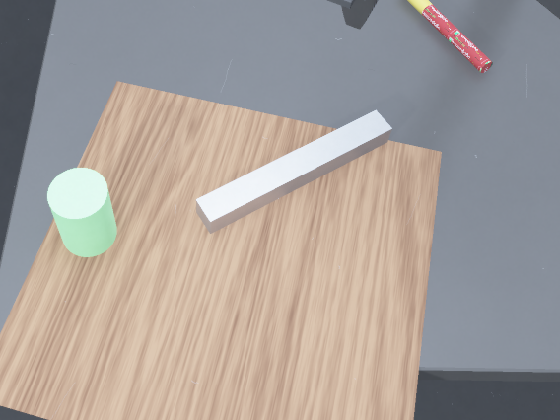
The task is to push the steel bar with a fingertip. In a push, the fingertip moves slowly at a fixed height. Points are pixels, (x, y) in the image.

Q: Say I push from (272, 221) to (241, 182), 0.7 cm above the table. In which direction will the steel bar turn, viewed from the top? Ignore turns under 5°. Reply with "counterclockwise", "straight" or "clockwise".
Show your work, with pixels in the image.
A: In the image, it goes mostly up.
The center of mass is at (296, 169).
The push's line passes left of the center of mass.
Pushing up, left of the center of mass, turns it clockwise.
Answer: clockwise
